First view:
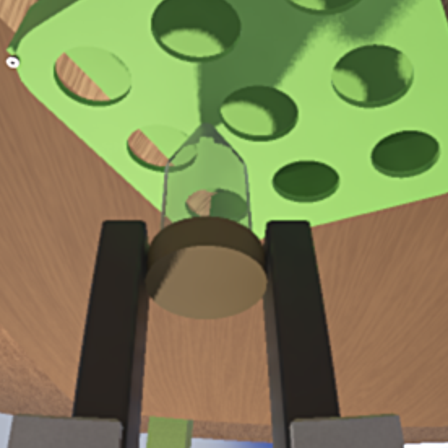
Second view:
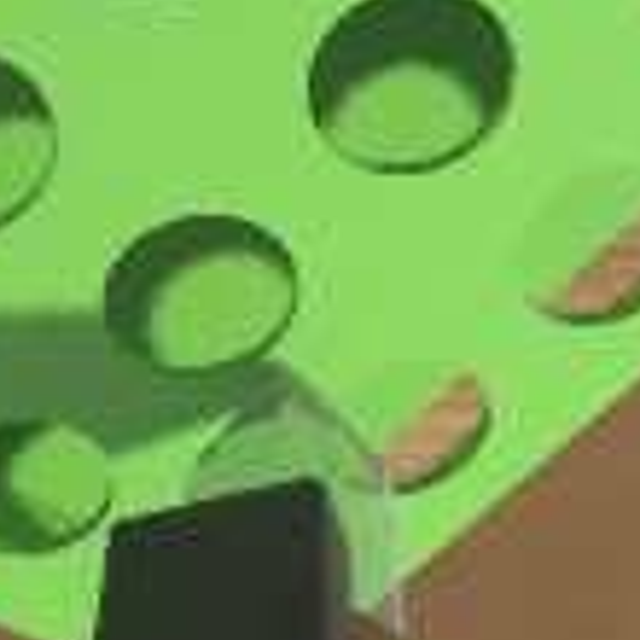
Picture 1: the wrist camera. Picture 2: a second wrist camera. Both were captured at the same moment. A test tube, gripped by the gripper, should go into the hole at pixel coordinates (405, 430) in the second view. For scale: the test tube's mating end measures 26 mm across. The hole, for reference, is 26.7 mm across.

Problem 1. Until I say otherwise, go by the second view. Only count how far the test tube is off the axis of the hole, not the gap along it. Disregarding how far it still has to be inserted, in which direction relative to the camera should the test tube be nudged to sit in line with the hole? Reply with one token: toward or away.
away
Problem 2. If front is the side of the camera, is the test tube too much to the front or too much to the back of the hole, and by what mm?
Too much to the front, 16.9 mm.
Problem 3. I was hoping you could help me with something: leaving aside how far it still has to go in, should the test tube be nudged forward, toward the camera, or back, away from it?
back
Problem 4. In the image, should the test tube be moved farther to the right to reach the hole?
Yes
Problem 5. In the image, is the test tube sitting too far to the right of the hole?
No
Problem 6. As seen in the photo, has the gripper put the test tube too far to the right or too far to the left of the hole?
It has put it too far to the left.
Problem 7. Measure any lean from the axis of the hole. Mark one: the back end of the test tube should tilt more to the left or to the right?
right
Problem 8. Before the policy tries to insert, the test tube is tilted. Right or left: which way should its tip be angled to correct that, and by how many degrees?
Left, 10 degrees
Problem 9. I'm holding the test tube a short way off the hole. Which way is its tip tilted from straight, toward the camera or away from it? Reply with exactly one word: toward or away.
away
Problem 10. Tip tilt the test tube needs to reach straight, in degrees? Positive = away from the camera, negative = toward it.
-5°
